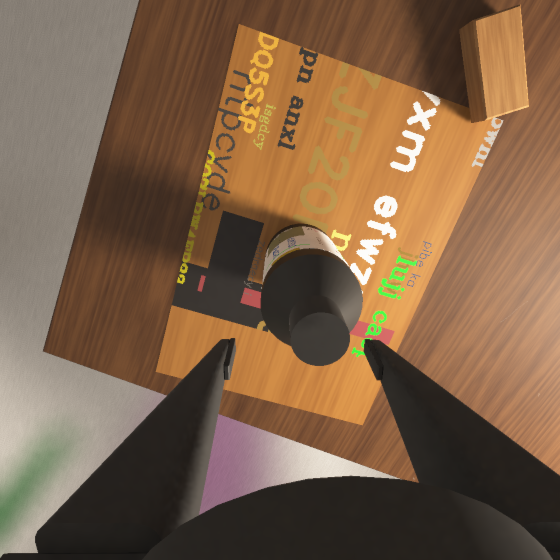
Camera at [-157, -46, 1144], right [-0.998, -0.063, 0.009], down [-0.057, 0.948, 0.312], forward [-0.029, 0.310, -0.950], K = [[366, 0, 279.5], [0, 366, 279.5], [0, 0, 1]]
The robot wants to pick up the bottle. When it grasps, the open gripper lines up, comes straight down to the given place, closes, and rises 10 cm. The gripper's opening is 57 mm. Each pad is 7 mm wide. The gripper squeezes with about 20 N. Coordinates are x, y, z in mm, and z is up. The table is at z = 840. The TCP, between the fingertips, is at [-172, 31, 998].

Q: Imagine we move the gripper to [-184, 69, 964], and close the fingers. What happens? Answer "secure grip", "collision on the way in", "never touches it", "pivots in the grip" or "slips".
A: never touches it

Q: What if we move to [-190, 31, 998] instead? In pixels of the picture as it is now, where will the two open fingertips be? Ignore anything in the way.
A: [275, 346] and [402, 347]

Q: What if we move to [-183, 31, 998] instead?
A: [259, 345] and [386, 346]

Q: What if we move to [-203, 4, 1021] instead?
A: [315, 311] and [472, 312]

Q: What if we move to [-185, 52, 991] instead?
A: [261, 377] and [380, 378]
